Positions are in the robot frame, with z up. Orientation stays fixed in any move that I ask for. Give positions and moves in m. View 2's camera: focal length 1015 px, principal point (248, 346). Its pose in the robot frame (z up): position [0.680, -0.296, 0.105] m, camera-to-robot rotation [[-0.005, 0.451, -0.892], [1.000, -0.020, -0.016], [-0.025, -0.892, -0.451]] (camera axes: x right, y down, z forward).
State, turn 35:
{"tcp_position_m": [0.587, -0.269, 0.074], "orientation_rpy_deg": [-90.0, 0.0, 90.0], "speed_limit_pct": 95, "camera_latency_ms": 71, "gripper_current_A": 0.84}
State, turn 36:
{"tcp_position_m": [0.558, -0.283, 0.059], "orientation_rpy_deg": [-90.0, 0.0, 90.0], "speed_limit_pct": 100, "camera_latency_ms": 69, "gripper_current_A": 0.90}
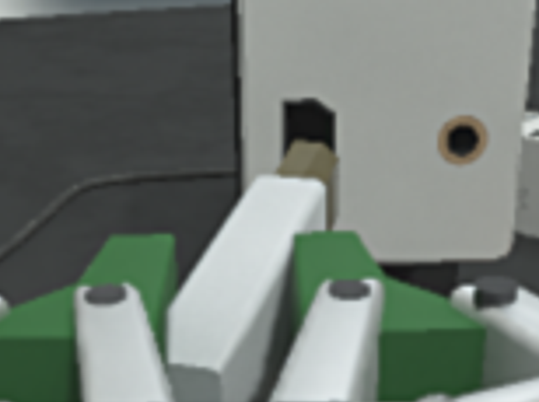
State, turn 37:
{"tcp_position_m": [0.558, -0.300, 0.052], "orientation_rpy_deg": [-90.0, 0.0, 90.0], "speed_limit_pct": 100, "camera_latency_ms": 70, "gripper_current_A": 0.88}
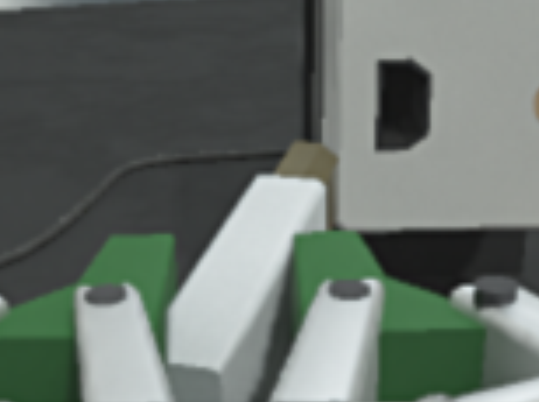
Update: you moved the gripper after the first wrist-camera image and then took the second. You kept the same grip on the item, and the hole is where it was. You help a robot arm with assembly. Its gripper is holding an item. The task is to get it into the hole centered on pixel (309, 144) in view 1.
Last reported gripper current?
0.88 A

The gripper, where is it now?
[0.558, -0.300, 0.052]

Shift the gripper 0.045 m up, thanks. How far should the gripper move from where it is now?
[0.000, 0.000, 0.045]
